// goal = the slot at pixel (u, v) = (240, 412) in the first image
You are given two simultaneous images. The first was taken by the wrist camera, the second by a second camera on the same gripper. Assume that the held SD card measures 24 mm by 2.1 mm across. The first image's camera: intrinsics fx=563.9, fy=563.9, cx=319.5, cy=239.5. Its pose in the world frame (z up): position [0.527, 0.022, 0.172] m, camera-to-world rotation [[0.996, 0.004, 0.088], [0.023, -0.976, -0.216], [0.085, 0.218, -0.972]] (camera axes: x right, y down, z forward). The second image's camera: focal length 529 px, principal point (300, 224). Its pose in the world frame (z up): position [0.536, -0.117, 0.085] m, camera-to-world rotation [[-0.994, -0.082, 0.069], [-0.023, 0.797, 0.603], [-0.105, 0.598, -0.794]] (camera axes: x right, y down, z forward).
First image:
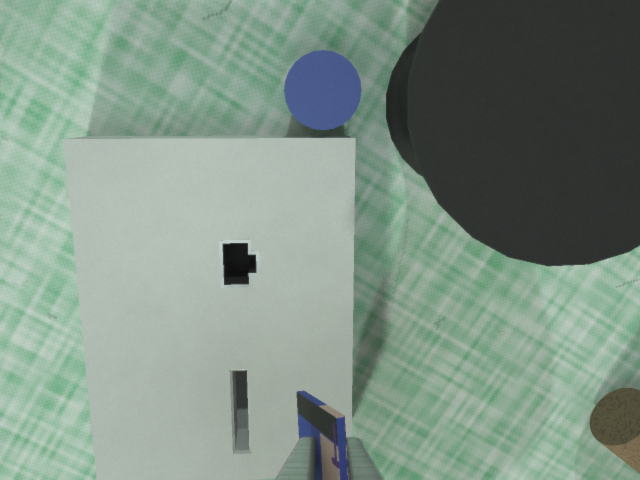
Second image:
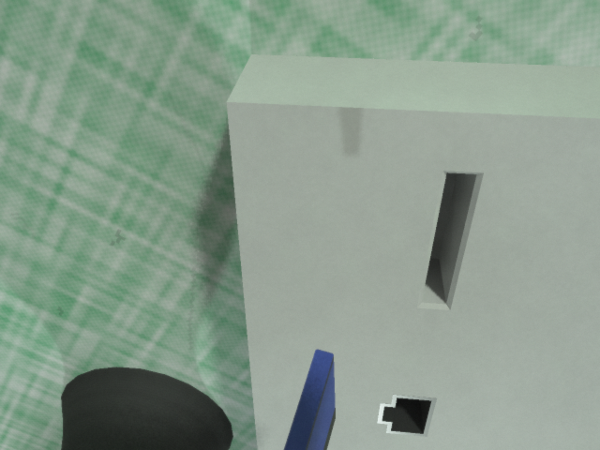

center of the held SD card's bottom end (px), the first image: (302, 438)
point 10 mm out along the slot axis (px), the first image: (239, 430)
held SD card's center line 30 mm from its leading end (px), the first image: (340, 474)
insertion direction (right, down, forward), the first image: [-0.09, -0.22, 0.97]
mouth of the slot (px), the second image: (447, 247)
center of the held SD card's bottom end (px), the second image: (327, 387)
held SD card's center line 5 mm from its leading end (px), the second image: (316, 425)
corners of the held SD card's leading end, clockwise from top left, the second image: (316, 348), (334, 353), (336, 416), (322, 412)
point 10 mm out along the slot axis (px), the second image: (455, 292)
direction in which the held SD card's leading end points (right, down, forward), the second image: [0.31, -0.78, 0.54]
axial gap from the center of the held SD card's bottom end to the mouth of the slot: 23.9 mm
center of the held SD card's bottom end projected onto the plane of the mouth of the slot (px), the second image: (336, 265)
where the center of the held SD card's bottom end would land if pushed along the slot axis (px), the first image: (298, 393)
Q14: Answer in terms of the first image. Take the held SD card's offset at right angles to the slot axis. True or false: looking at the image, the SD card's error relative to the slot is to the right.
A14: True
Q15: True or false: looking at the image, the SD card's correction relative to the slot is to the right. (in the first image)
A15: False
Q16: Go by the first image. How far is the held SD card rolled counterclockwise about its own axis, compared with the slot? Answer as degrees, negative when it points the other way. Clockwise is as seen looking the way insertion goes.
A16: 0.0
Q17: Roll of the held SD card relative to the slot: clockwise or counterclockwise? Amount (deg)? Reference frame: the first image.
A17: 0.0°
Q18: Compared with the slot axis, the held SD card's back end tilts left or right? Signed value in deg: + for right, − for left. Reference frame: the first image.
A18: 11.7
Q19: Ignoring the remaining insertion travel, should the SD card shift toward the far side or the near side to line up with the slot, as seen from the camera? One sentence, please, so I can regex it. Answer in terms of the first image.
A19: It should shift toward the far side.
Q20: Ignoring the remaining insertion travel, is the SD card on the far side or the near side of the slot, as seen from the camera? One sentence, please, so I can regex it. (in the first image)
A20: It is on the near side.
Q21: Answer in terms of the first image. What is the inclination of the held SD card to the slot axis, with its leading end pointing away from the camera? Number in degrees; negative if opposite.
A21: 18.0
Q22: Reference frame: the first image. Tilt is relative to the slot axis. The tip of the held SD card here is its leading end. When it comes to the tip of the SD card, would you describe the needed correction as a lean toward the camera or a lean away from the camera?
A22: Toward
